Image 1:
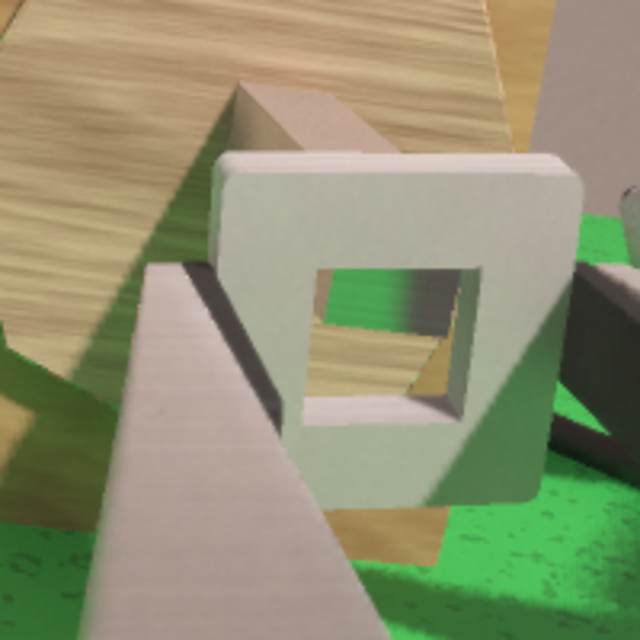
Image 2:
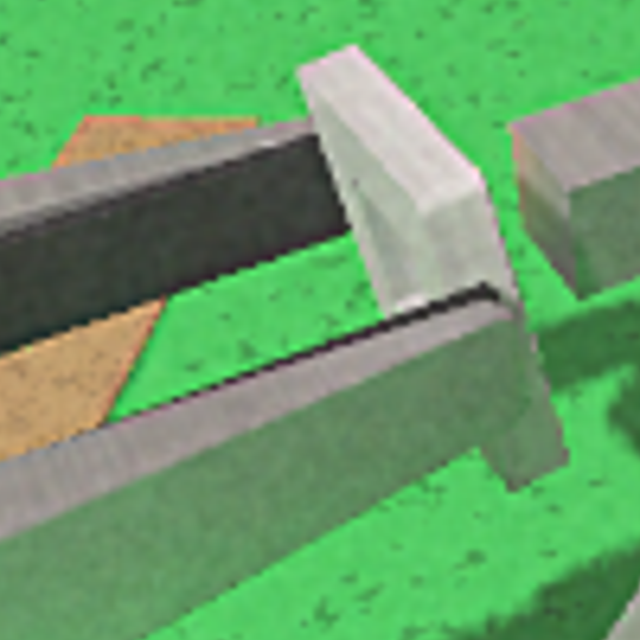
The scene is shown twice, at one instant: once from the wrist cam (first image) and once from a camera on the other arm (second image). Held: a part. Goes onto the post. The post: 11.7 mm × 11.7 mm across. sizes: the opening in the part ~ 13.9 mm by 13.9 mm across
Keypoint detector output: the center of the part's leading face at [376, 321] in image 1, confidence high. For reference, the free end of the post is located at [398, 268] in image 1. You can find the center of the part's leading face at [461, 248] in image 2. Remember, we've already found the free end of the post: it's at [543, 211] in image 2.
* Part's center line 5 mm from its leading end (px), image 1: [390, 345]
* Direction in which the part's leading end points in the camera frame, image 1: [0.00, -0.26, 0.97]
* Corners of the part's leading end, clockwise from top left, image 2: [352, 38], [485, 174], [575, 468], [441, 305]
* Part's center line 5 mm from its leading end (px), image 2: [407, 273]
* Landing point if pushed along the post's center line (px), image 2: [532, 222]
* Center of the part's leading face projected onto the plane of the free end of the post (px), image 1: [359, 299]
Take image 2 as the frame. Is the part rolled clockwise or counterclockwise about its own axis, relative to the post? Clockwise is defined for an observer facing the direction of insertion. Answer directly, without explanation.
Counterclockwise
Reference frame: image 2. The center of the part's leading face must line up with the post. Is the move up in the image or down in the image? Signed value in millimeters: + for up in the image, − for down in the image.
0.6
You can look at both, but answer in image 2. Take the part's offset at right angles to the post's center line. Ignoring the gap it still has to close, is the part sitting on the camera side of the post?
No
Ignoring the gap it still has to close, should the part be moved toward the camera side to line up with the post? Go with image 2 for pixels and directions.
Yes
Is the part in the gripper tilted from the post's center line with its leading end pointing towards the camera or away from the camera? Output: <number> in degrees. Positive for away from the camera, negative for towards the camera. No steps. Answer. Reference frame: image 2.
-3
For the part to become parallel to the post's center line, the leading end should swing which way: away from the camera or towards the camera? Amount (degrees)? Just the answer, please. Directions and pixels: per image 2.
Away, 3 degrees
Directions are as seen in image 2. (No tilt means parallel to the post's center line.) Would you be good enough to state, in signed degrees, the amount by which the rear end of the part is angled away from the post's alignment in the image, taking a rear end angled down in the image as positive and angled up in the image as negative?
+5°
